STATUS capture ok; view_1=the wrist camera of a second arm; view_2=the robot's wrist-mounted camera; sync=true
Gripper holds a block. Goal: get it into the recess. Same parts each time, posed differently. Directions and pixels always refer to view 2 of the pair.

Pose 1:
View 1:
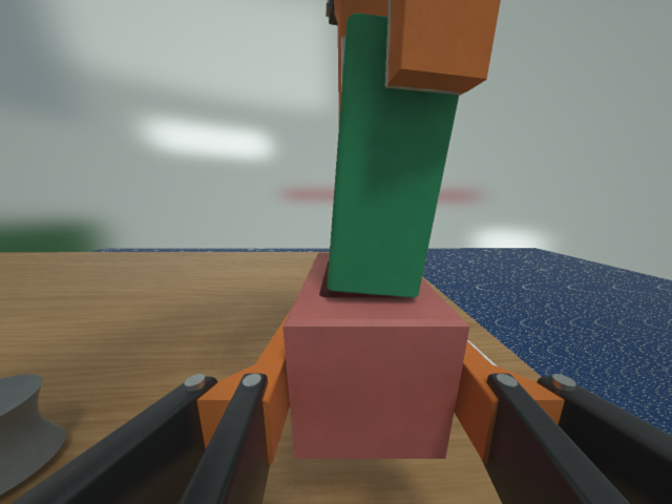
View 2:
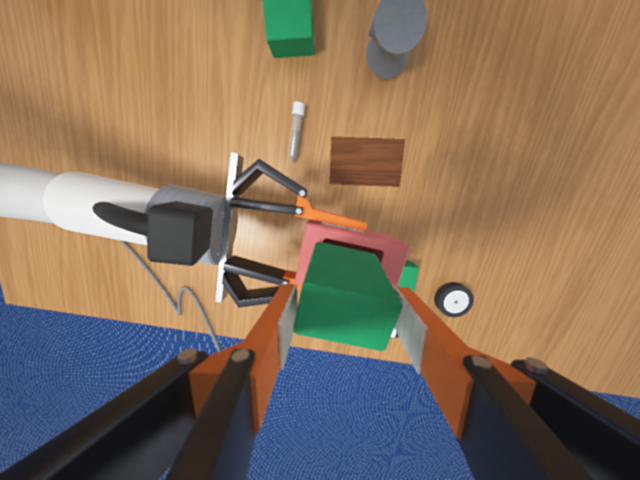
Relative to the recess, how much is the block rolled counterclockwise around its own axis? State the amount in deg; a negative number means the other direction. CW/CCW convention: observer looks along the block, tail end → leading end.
0

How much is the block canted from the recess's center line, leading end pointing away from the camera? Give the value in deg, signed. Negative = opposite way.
-5
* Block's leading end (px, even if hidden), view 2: [341, 265]

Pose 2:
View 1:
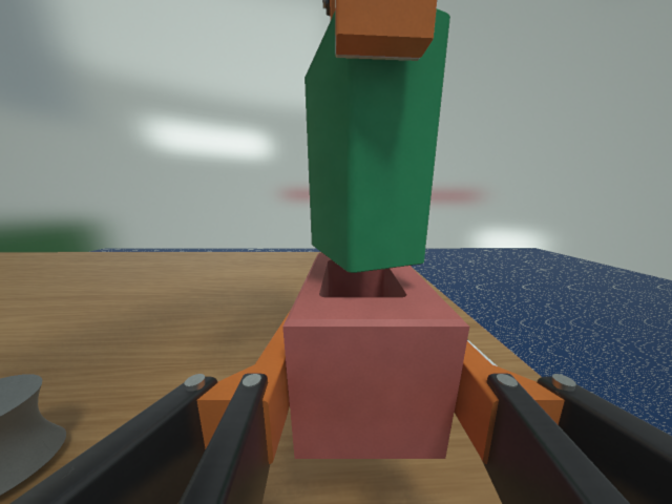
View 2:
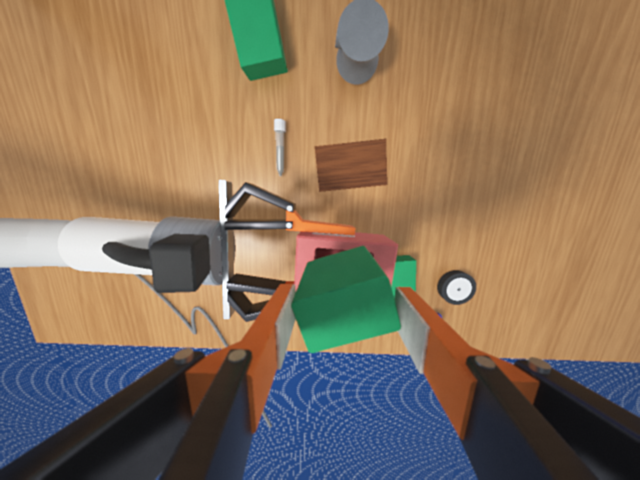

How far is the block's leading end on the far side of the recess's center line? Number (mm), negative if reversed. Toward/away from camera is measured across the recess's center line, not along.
-1.0

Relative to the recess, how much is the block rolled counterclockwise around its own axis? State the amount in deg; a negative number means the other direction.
22

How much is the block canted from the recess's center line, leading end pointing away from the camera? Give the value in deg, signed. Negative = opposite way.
0
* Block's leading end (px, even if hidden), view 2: [340, 271]

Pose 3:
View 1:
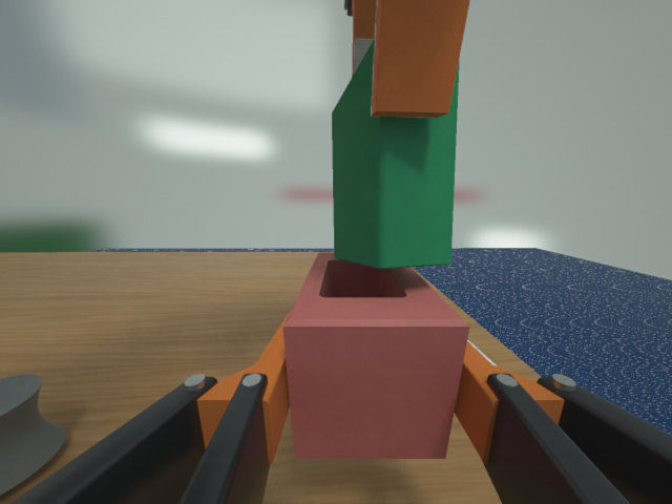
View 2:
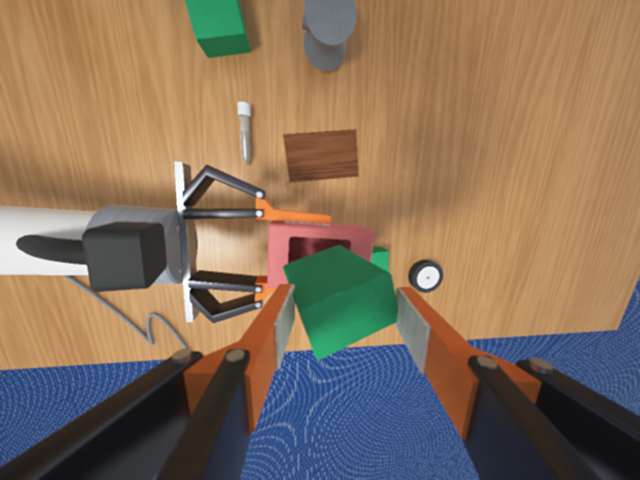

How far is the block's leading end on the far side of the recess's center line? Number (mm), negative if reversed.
9.4

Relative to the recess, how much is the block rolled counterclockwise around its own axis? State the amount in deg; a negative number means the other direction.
21

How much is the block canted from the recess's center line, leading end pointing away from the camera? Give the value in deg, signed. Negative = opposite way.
-3
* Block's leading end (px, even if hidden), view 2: [317, 271]
